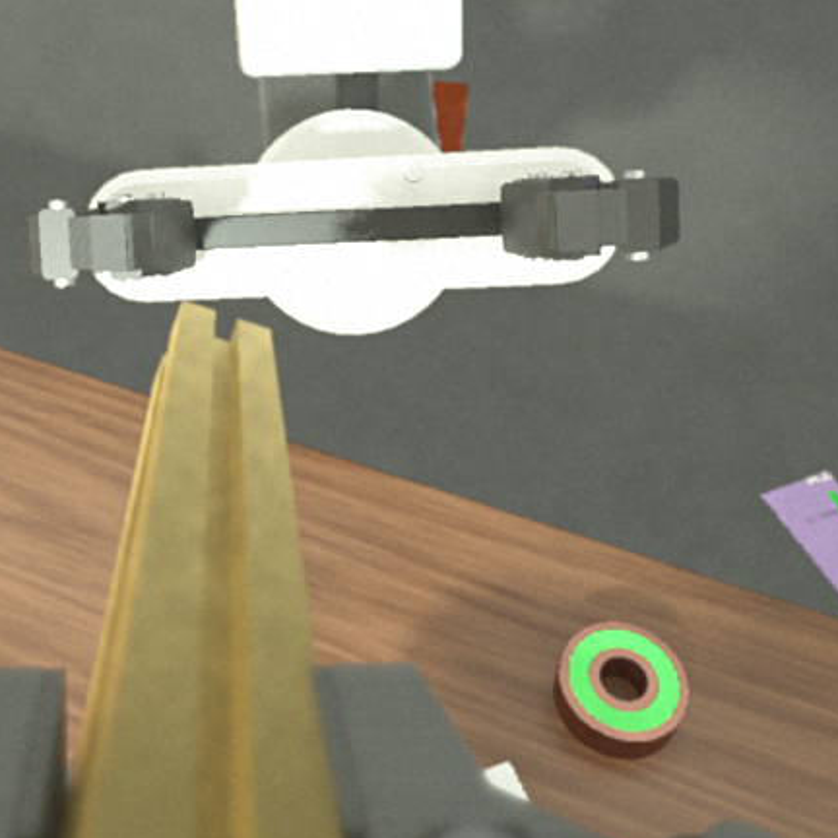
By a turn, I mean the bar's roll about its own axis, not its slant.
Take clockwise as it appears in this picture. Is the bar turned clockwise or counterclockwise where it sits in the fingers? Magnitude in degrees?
Clockwise, 18°
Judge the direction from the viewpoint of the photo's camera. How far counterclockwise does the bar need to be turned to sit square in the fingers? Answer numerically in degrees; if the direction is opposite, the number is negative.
18
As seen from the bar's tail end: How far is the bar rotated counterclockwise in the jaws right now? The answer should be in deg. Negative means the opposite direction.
-18
